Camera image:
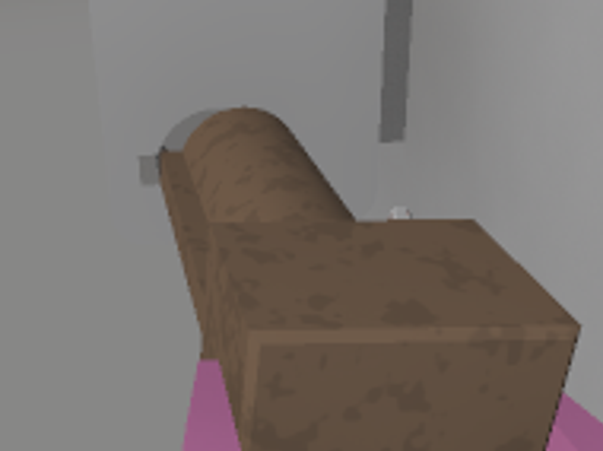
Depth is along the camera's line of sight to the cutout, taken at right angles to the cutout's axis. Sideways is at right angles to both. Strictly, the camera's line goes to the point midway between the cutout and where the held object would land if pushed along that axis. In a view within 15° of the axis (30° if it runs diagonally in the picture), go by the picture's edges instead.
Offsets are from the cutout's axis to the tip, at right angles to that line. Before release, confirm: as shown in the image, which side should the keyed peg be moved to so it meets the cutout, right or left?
Left
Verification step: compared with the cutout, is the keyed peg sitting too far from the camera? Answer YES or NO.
NO
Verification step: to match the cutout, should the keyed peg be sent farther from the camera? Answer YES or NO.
YES
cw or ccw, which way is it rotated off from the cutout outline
cw
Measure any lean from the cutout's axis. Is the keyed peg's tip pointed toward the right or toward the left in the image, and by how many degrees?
Toward the left, 2°
